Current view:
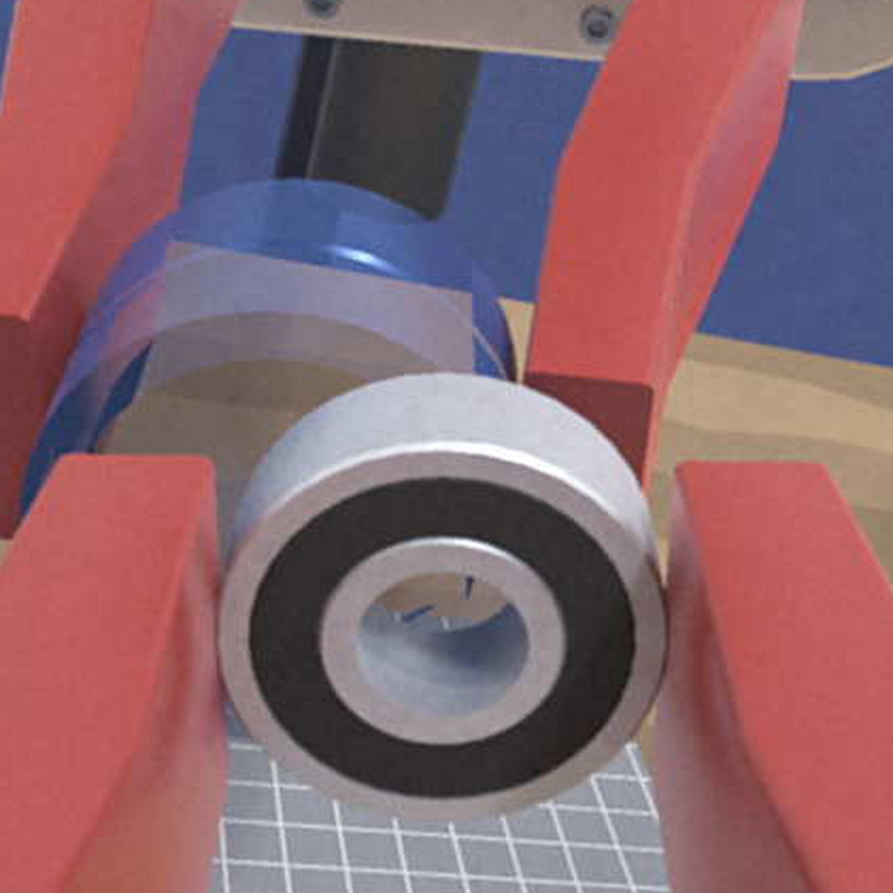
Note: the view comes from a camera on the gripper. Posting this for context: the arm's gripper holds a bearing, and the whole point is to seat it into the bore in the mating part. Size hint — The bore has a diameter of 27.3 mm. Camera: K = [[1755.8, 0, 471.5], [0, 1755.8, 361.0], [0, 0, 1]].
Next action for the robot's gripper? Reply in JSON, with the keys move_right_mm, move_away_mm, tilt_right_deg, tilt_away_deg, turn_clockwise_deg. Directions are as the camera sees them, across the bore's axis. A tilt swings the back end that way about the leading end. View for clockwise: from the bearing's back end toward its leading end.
{"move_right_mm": -10.9, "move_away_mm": 3.7, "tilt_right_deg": 0, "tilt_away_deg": 2, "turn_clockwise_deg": 0}
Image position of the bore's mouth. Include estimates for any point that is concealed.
[275, 541]
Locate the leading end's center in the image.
[443, 563]
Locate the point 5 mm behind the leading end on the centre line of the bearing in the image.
[442, 608]
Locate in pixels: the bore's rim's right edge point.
[479, 556]
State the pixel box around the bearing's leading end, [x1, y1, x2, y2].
[231, 374, 654, 733]
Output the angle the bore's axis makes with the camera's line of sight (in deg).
33.4 degrees
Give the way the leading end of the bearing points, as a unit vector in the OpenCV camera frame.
[-0.01, -0.43, 0.90]
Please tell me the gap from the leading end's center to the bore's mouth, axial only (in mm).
7 mm
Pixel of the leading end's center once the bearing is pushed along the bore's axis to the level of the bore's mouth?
[443, 506]
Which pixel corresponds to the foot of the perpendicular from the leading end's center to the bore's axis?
[266, 599]
